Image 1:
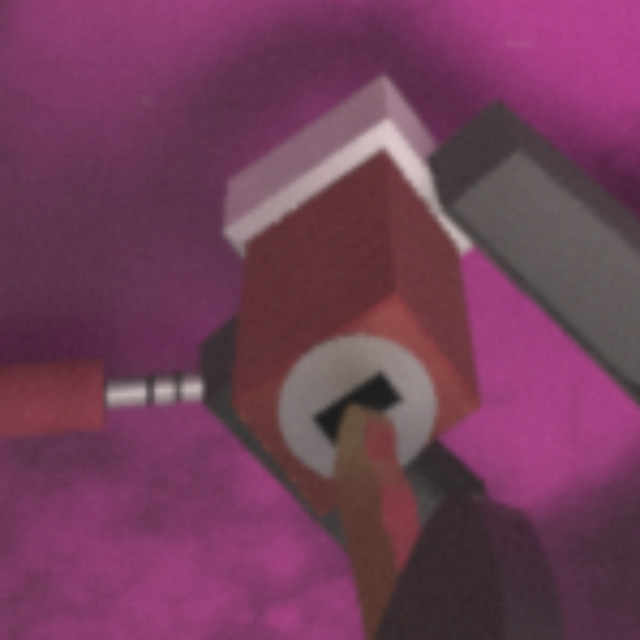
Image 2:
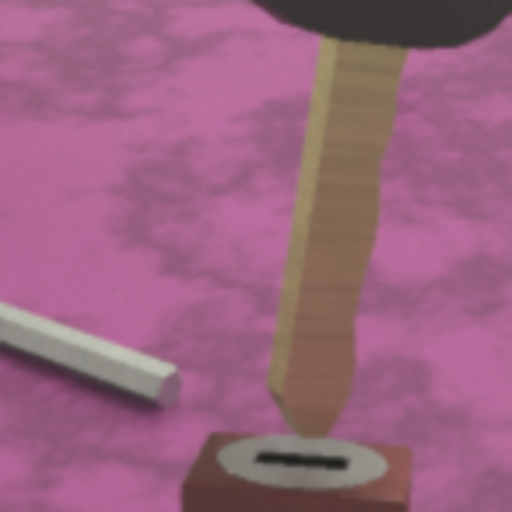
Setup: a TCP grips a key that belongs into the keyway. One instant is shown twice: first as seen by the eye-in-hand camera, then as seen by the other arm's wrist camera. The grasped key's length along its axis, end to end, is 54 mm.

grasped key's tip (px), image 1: (360, 421)
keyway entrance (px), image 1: (357, 408)
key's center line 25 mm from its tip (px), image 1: (400, 594)
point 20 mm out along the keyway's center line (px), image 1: (362, 556)
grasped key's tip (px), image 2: (306, 432)
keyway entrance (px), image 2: (302, 461)
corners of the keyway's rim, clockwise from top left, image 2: (258, 450), (350, 458), (347, 471), (252, 463)
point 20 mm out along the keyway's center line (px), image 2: (316, 186)
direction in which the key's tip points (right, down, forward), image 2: [-0.15, 0.99, 0.02]
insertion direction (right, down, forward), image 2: [-0.05, 1.00, 0.01]
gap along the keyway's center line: 2.1 mm
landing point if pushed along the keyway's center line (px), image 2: (304, 461)
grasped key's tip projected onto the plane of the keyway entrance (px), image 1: (359, 407)
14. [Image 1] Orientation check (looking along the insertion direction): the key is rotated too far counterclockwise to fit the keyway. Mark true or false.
True
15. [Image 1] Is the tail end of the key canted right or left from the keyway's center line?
right
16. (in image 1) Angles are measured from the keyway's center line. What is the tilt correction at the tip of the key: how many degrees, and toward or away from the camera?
3° toward the camera
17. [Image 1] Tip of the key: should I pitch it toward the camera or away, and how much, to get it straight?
Toward, 3°
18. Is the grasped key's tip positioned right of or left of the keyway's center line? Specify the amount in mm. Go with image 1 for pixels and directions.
right, 0.2 mm
